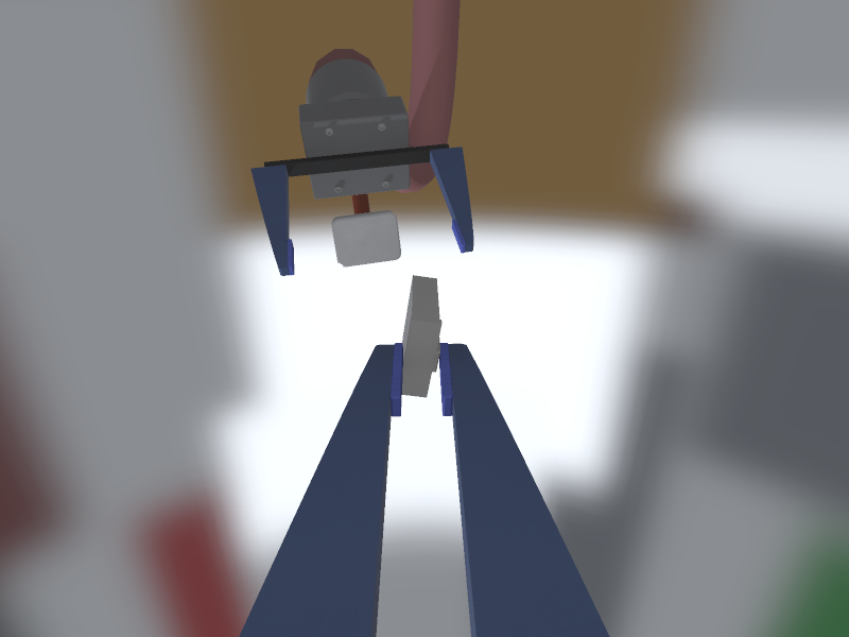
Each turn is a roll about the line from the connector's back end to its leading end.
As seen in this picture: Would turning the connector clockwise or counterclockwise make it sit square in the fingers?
counterclockwise
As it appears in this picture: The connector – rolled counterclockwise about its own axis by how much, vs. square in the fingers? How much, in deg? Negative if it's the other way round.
-9
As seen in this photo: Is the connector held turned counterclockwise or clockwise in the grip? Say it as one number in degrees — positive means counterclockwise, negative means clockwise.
-9
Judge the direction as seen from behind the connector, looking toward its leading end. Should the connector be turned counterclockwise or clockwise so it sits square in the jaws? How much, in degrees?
counterclockwise, 9°
